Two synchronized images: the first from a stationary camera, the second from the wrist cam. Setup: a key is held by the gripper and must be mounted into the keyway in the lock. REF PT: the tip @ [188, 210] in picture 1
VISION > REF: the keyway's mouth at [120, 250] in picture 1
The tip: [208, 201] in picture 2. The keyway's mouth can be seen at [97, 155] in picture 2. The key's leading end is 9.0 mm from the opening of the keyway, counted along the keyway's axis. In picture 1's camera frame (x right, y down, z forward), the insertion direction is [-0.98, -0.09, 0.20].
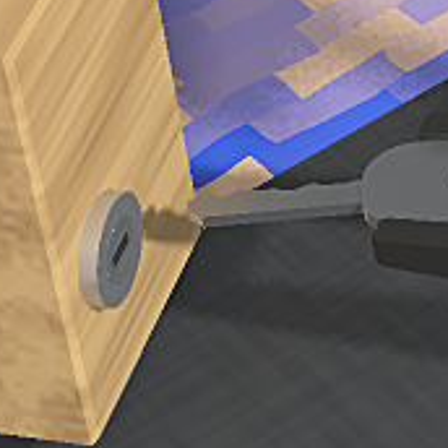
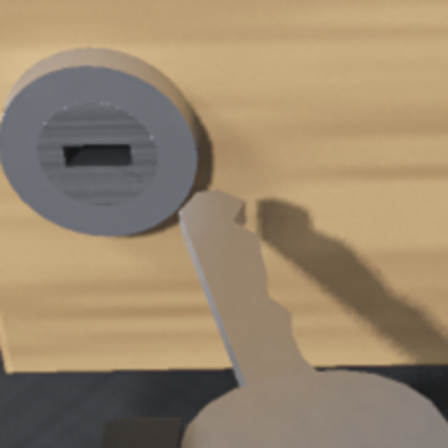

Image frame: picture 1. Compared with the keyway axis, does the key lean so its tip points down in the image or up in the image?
down
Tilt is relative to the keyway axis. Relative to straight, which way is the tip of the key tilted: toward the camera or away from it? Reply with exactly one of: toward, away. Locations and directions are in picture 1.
toward
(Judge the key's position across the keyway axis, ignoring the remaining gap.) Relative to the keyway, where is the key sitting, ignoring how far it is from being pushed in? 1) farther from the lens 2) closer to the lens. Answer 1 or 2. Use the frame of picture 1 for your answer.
1
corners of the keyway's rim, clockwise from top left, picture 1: [126, 230], [128, 241], [114, 269], [111, 258]
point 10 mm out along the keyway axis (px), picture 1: [170, 256]
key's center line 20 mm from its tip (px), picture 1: [292, 201]
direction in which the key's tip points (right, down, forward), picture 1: [-1.00, 0.09, -0.01]
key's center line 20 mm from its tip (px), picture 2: [252, 307]
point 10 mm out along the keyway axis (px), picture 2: [88, 206]
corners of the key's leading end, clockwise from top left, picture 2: [197, 192], [217, 189], [218, 210], [199, 213]
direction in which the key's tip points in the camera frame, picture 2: [-0.27, -0.66, 0.70]
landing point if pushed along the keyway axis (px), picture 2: [212, 155]
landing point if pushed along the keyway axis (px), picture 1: [144, 205]
